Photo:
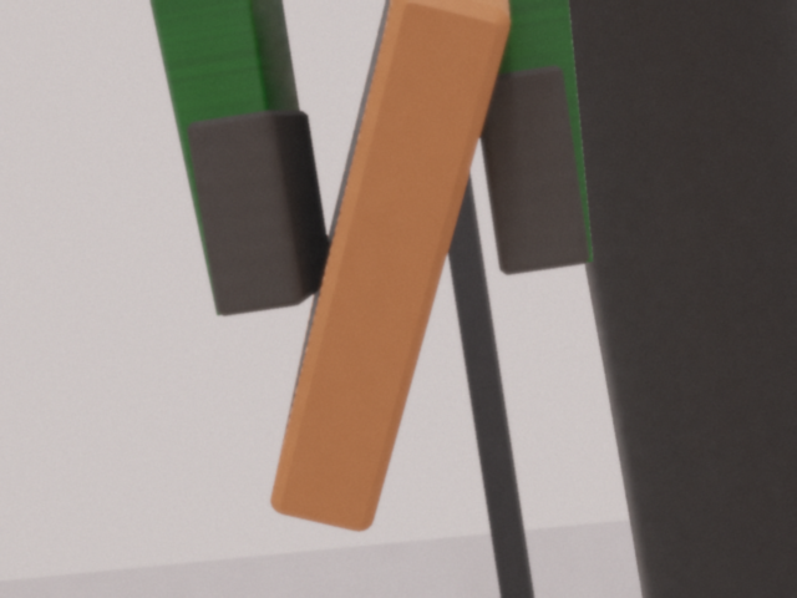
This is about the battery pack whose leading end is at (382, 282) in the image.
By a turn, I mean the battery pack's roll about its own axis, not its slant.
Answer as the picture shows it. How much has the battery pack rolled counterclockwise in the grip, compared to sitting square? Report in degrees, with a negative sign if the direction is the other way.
-24
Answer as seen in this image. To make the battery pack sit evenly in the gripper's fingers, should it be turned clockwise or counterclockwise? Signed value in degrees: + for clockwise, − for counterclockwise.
-24
